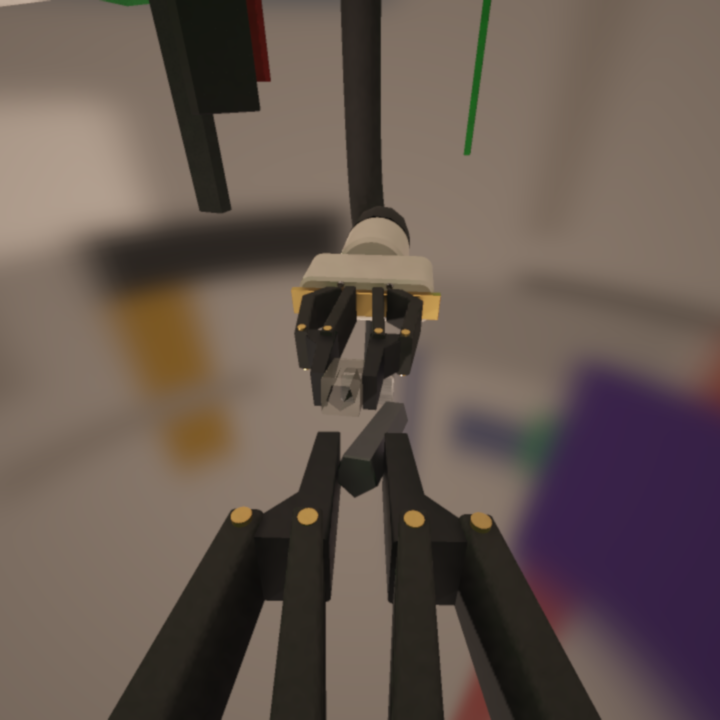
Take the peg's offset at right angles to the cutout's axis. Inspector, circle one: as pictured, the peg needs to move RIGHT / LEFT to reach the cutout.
Left

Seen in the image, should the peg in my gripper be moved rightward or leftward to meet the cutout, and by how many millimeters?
Leftward, 26.8 mm

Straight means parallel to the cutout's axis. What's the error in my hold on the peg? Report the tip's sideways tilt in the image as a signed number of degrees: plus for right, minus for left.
10°

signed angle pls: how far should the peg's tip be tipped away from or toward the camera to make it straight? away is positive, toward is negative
-9°
